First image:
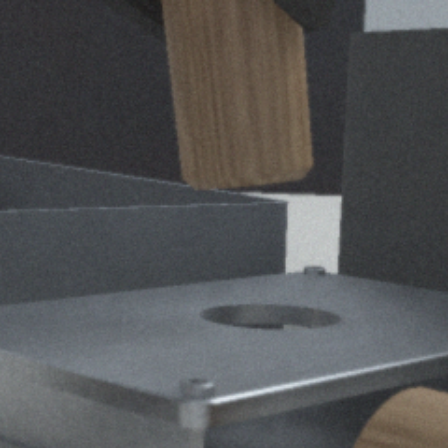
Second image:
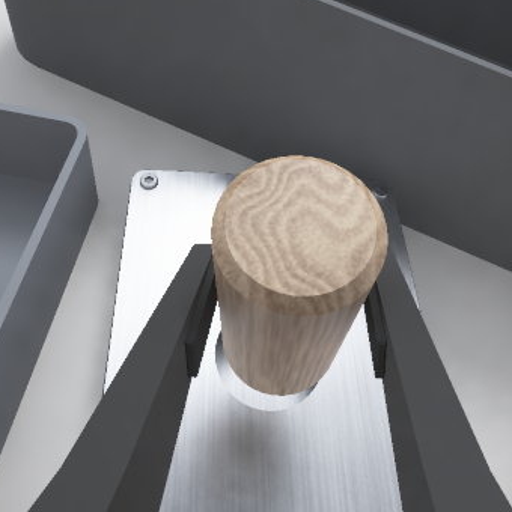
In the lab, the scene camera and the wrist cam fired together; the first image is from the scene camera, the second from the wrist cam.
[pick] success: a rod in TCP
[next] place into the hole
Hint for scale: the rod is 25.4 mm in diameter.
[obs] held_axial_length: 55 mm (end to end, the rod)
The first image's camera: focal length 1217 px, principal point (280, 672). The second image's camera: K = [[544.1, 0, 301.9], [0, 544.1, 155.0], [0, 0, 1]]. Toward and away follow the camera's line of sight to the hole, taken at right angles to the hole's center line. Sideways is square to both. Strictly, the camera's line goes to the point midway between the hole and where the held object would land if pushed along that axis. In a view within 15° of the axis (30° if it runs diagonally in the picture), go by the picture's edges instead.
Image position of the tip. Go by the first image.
(248, 183)
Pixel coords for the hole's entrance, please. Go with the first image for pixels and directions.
(270, 316)
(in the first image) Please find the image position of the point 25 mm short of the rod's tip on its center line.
(234, 39)
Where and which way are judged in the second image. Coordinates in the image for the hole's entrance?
(270, 351)
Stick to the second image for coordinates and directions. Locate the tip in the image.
(280, 336)
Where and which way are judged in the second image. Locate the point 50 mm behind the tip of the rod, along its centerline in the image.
(298, 237)
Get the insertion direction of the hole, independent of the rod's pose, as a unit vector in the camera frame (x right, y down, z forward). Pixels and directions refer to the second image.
[-0.19, 0.62, 0.76]
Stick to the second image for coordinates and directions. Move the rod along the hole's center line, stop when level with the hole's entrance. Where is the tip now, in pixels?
(264, 372)
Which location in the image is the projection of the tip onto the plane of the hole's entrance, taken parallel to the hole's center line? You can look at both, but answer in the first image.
(245, 317)
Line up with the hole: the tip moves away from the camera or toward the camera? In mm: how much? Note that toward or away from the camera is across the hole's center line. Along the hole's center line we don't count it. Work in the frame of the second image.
Away, 6 mm
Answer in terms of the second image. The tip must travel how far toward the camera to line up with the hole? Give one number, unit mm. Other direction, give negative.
-6
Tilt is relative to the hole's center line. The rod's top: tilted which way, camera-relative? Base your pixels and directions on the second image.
Toward the camera.
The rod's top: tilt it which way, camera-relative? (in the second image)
Away from the camera.
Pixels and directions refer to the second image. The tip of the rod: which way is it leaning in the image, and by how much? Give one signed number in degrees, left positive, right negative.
-4°
